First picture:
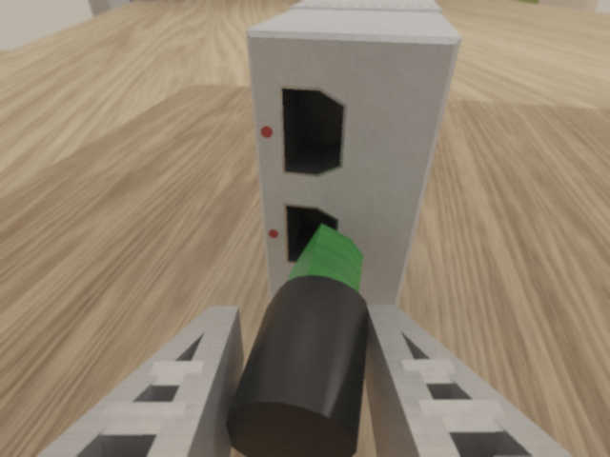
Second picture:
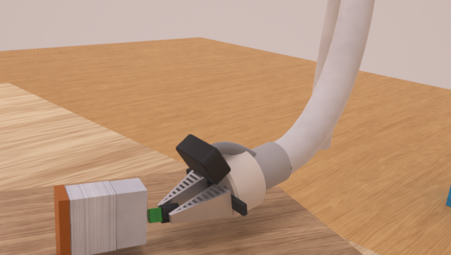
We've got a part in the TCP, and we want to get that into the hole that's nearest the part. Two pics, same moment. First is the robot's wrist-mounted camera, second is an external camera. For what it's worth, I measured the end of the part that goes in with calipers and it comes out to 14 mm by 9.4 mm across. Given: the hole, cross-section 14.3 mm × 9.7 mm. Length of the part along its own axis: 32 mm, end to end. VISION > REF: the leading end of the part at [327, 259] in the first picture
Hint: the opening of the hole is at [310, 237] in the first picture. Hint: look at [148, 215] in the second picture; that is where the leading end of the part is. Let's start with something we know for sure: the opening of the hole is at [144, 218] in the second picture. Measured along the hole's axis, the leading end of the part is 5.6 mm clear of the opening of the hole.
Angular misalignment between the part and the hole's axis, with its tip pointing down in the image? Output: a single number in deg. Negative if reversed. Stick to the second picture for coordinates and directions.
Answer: -1
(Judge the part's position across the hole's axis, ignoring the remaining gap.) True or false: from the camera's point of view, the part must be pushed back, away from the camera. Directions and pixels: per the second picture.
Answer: False
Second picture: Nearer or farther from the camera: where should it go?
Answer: nearer
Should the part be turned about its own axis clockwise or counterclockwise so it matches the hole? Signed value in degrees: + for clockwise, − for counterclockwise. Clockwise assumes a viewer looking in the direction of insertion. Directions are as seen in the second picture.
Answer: -25
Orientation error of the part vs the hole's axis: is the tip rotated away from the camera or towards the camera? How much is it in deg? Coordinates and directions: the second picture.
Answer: 0°
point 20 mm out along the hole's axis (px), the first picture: [286, 316]
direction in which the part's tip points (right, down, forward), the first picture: [0.20, -0.60, 0.78]
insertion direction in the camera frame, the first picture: [0.20, -0.59, 0.78]
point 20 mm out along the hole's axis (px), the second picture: [163, 215]
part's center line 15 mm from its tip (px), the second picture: [162, 213]
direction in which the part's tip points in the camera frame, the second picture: [-0.90, 0.06, -0.43]
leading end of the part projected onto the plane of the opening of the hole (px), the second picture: [142, 216]
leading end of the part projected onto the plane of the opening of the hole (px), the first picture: [331, 241]
